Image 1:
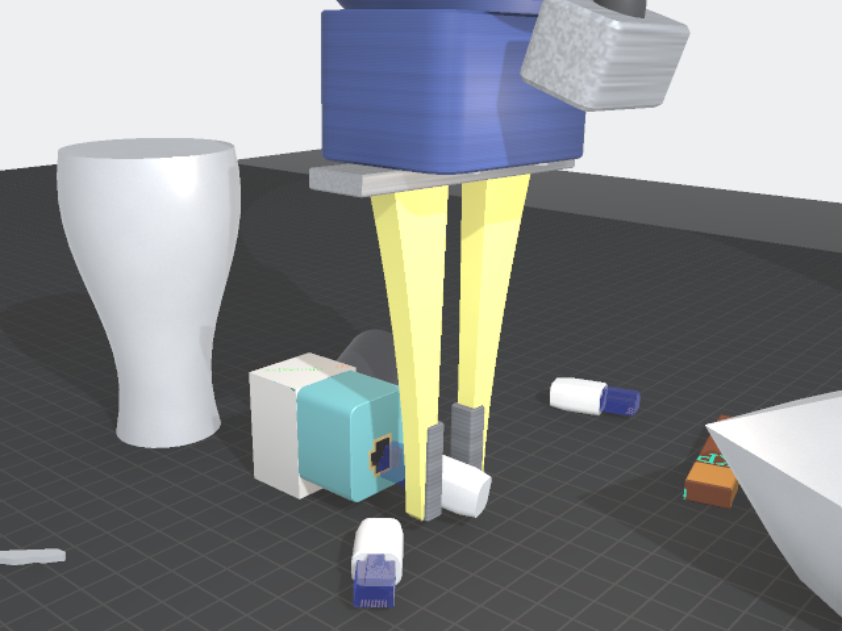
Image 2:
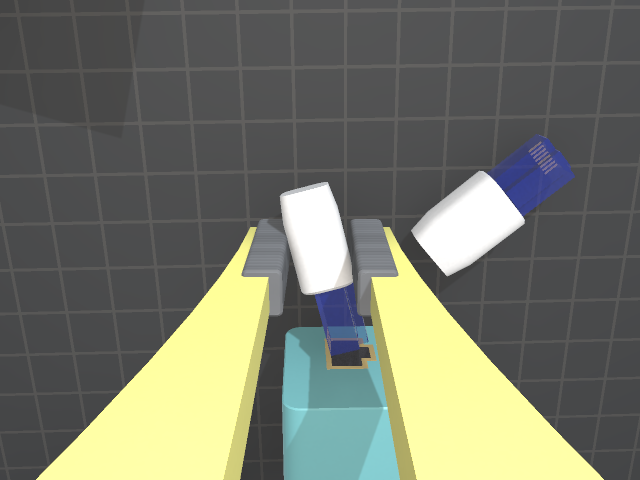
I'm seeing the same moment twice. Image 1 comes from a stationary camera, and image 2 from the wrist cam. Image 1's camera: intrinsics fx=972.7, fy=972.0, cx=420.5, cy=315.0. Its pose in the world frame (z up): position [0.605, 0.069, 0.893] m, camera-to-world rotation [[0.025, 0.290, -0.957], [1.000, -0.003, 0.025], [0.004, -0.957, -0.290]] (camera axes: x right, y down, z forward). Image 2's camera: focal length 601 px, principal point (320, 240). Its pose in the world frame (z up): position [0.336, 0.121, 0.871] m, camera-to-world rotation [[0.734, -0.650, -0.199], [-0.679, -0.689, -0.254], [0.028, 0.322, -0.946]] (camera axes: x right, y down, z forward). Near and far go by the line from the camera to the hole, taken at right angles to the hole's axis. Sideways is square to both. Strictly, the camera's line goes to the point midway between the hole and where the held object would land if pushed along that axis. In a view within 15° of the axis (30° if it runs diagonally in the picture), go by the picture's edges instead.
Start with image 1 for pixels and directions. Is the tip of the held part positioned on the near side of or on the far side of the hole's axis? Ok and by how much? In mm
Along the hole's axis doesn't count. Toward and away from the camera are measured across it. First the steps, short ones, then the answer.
Image 1: leading end at (386, 458), hole at (382, 455)
Image 2: leading end at (345, 344), hole at (345, 352)
Let g be the gap along the axis, d the offset away from image 1's camera, and s the offset downward in image 1
s ≈ 0.5 mm
In image 1 it looks 1.7 mm out along the axis: 0.78 g + 0.63 d = 1.7
In image 2 it looks -0.1 mm across the axis (right is positive): -0.88 d + 0.48 s = -0.1
Solving: g = 1.9 mm, d = 0.4 mm
Answer: far side, 0.4 mm

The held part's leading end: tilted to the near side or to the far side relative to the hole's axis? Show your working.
Leading end at (386, 458)
30 mm back along its center line: (463, 489)
If it were straight, that would be at (453, 484)
The difference has a component of 15.1 px to the far side
At about 1.7 px/mm, that's 15.1 / 1.7 = 8.9 mm
Its back end leans asin(8.9 / 30) = 17° that way, so its leading end points to the near side
Answer: near side

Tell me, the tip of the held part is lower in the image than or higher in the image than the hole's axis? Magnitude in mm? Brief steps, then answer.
Leading end at (386, 458), hole at (382, 455)
Gap along the axis ≈ 1.8 mm
Pushed straight in, it lands at (382, 456)
Its miss has a component of 1.6 px toward the bottom of the picture
Scale that way ≈ 2.9 px/mm
Offset = 1.6 / 2.9 = 0.6 mm
Answer: lower, 0.6 mm
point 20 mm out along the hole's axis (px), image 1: (425, 472)
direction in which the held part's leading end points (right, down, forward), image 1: [-0.88, -0.29, 0.38]
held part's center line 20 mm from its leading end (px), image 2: (323, 262)
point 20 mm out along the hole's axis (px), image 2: (346, 272)
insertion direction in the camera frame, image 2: [0.00, 0.95, 0.32]
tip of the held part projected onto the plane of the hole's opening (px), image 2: (344, 351)

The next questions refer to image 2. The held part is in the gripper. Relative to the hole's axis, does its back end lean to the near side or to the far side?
far side

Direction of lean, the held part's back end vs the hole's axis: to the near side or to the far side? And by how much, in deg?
far side, 9°
